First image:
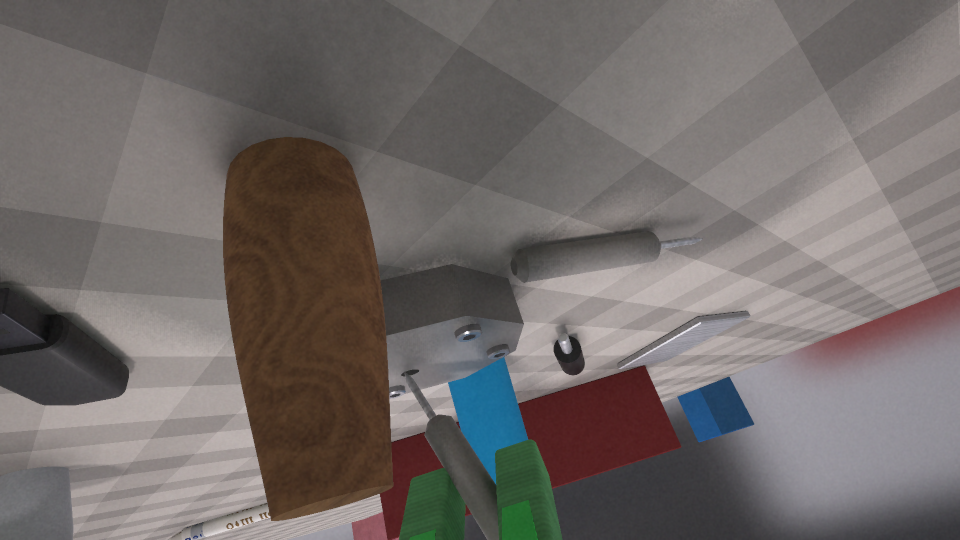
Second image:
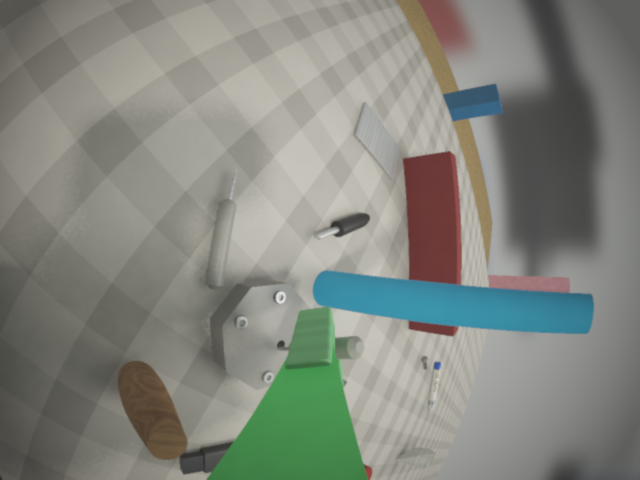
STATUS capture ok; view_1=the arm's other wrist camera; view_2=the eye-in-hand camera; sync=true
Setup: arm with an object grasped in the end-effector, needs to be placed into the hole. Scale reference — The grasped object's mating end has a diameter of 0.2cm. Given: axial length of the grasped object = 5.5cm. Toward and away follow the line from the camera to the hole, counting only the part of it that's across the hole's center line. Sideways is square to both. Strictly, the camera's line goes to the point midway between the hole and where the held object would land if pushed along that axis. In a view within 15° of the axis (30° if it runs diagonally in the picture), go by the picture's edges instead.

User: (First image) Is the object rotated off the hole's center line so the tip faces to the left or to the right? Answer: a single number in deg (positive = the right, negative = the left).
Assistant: -18
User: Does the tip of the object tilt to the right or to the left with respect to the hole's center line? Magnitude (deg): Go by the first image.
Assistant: 18° left
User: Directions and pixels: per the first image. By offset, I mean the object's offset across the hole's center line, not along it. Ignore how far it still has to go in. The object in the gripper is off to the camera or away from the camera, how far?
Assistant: To the camera, 3 mm.
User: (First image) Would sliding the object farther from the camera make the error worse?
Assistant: No
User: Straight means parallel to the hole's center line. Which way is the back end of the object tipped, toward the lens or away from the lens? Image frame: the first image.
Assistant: Toward the lens
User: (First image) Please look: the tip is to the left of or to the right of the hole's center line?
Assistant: left
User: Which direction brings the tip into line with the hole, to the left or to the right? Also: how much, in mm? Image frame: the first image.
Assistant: 1 mm right
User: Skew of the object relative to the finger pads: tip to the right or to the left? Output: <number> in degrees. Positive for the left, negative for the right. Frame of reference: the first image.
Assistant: +20
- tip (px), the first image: x=404, y=372
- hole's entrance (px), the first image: x=410, y=372
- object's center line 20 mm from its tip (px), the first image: x=444, y=436
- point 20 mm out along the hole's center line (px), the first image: x=426, y=448
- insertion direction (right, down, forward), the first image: [-0.27, -0.86, 0.44]
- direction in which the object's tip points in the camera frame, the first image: [-0.57, -0.69, 0.46]
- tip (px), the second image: x=276, y=348
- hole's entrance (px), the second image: x=280, y=344
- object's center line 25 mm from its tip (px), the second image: x=306, y=349
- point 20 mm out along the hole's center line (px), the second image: x=309, y=357
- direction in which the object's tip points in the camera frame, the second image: [-0.62, 0.32, 0.72]
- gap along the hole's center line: 0 mm
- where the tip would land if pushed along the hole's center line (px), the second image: x=276, y=348
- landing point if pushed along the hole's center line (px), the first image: x=404, y=371
